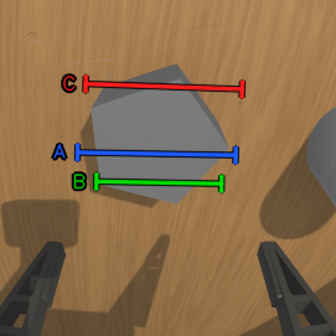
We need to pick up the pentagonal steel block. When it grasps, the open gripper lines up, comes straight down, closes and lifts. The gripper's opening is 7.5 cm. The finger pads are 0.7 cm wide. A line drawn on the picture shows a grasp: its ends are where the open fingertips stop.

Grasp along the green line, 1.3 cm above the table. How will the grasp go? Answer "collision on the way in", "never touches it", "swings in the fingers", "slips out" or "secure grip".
slips out
